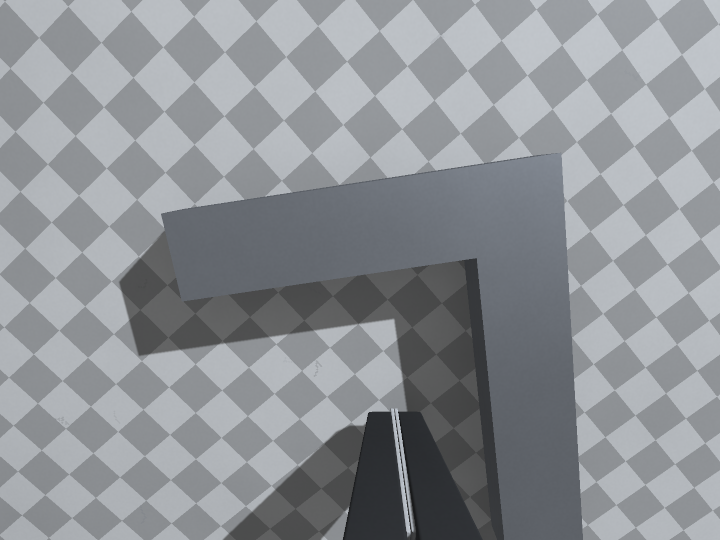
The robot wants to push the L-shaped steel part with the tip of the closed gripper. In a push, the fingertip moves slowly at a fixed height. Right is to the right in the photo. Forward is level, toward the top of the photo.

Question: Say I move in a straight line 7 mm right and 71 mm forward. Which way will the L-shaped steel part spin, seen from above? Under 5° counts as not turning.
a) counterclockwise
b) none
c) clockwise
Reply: c

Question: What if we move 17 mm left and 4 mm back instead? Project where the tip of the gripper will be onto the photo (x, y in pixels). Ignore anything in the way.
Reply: (330, 438)
